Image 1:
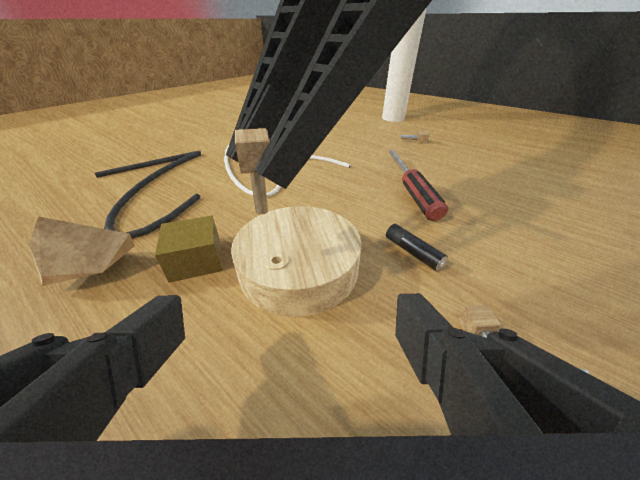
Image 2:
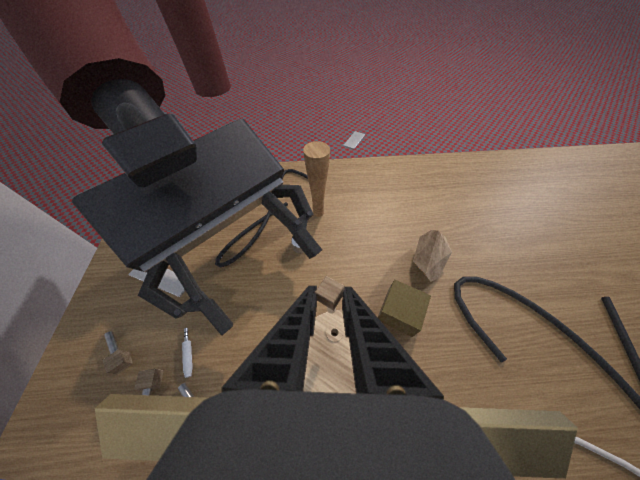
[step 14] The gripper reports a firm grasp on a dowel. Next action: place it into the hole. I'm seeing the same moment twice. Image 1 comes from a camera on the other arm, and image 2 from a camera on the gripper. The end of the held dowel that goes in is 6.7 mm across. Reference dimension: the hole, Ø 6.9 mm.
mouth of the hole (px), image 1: (276, 260)
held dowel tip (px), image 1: (262, 210)
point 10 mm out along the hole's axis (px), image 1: (275, 248)
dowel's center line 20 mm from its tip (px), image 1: (257, 176)
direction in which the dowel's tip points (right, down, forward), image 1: [-0.03, 0.75, 0.67]
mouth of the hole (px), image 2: (334, 332)
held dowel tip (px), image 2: (331, 309)
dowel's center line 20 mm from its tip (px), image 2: (330, 299)
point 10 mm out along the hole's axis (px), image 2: (335, 329)
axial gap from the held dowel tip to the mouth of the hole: 42.4 mm
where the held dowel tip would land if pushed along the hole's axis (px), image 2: (330, 324)
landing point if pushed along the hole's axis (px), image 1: (271, 268)
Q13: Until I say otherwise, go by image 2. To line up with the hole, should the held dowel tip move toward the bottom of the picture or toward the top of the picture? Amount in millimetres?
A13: 7.3 mm down
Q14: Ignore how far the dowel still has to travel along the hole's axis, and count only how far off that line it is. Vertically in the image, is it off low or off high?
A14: High
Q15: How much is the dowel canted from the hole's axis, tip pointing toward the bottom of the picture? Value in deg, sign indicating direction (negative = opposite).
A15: 1
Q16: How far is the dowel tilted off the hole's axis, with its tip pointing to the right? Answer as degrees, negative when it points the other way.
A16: 3
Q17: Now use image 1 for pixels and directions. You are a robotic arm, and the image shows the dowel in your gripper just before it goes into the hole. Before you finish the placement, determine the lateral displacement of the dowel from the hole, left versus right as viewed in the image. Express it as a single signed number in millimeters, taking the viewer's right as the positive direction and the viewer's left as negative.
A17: -4.1 mm
